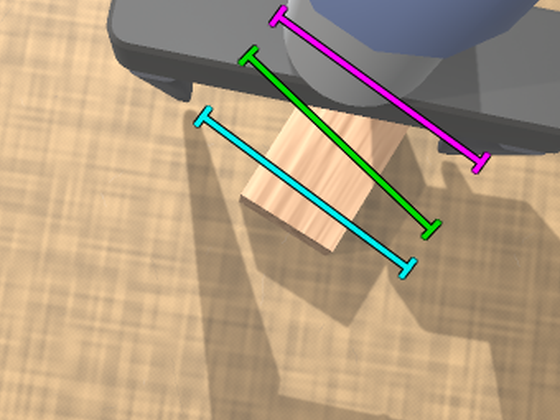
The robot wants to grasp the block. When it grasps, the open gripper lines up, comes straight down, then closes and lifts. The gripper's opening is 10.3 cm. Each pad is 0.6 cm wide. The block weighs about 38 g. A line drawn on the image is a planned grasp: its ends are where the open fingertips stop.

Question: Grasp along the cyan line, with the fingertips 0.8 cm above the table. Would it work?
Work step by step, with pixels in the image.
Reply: Open fingertips: (202, 116) and (407, 268)
Way in: clear.
The fingers overlap it by 1.6 cm from their tips.
Width at the pads: 4.2 cm
Once gripped, the pads press on it about 5° from head-on.
Weight: about 38 g
Center of mass: (325, 160), 1.5 cm horizontally from the middle of where it's gripped
The pads can hold that.
Answer: Yes
